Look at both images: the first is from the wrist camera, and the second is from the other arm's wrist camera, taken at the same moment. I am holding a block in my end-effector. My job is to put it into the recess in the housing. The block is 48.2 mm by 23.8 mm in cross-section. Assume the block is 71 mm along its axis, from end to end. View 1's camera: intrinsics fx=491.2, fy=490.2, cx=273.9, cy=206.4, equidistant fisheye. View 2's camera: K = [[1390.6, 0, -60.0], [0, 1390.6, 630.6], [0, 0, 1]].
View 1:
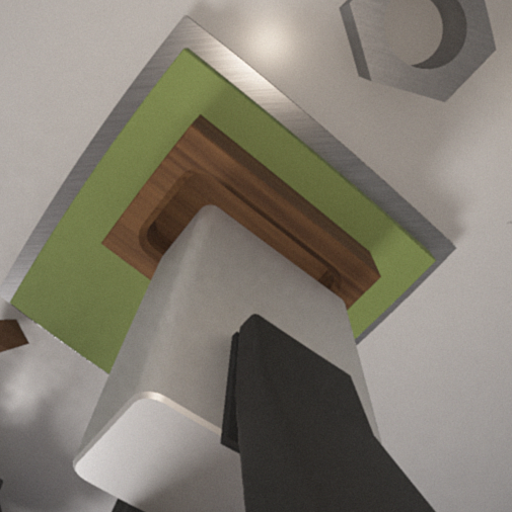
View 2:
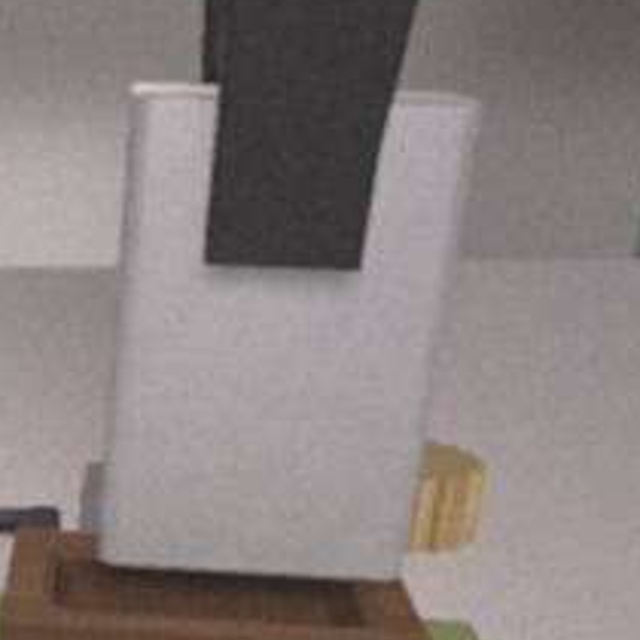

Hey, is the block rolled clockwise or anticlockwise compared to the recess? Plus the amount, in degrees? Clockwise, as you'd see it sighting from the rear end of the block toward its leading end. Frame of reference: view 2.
Anticlockwise, 1 degree
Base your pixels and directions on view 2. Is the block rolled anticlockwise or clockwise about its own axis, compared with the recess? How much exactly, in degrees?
Anticlockwise, 1 degree
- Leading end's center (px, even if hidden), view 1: (254, 285)
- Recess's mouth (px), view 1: (240, 262)
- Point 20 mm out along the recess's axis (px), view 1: (236, 298)
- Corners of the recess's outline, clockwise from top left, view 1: (196, 168), (341, 281), (279, 342), (138, 241)
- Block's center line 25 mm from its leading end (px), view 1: (251, 338)
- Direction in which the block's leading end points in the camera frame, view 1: [-0.01, -0.33, 0.94]
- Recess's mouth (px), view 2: (206, 582)
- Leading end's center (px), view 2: (243, 548)
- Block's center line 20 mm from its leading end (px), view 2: (257, 432)
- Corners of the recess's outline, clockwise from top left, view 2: (58, 544), (349, 563), (375, 625), (51, 603)
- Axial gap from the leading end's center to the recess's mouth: 6.8 mm
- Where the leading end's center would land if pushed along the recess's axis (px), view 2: (238, 585)
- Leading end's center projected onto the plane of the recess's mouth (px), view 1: (254, 274)
